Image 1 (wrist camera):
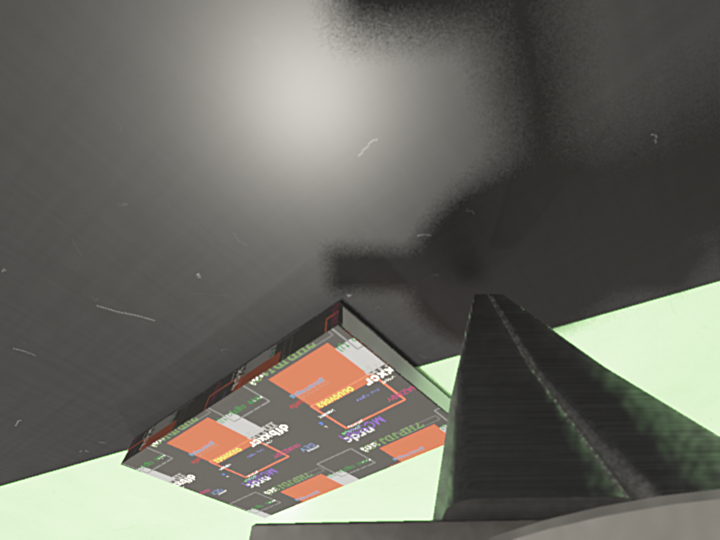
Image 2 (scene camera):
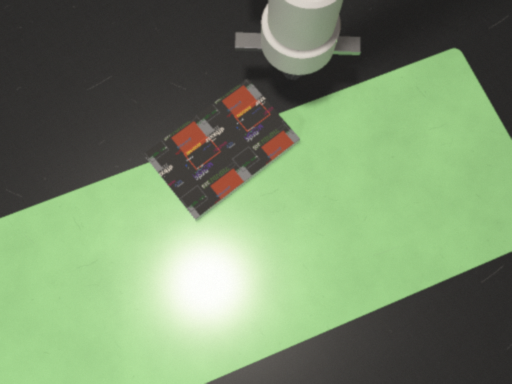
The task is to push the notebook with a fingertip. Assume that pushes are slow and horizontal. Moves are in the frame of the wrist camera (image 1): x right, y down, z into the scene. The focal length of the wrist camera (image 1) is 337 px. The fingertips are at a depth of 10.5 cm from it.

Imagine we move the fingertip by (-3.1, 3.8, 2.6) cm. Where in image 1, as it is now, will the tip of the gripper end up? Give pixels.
(379, 393)

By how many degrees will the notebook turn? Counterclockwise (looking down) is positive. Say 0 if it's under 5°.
0
